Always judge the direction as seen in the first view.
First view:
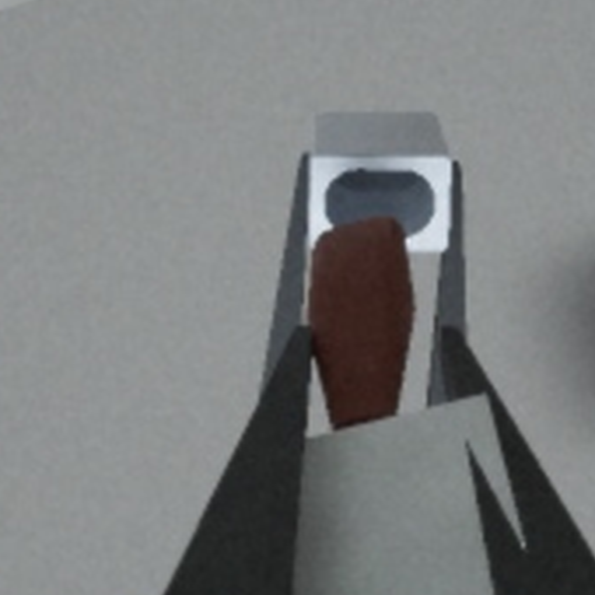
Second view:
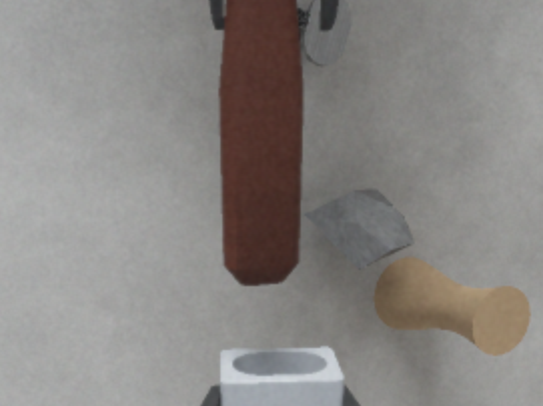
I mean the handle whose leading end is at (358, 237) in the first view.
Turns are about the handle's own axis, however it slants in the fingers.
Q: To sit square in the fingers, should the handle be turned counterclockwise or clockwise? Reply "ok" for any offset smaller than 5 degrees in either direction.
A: Clockwise
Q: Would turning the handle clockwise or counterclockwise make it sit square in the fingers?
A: Clockwise
